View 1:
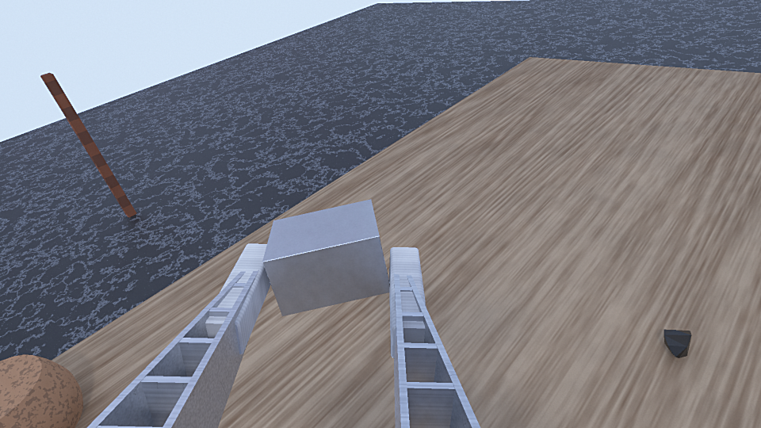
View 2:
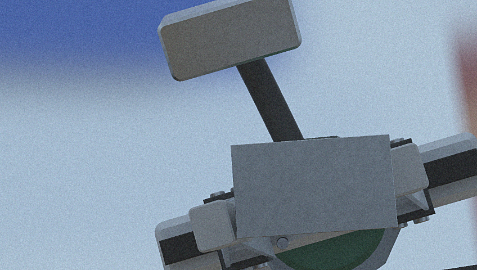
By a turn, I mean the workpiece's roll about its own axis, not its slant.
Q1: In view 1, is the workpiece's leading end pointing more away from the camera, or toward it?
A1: away
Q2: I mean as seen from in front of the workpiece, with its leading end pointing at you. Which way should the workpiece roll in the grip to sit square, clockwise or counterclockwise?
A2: counterclockwise
